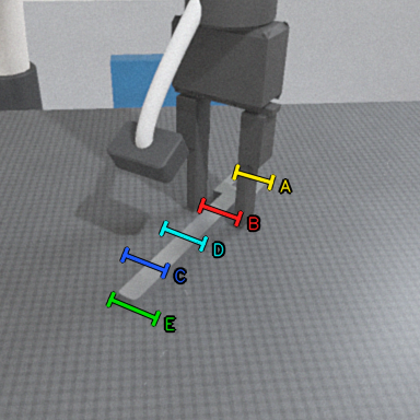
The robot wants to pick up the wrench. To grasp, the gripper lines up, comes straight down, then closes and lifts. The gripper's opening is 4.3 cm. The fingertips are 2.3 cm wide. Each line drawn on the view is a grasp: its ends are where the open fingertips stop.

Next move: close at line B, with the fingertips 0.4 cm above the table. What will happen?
It's held firmly, and lifts cleanly.
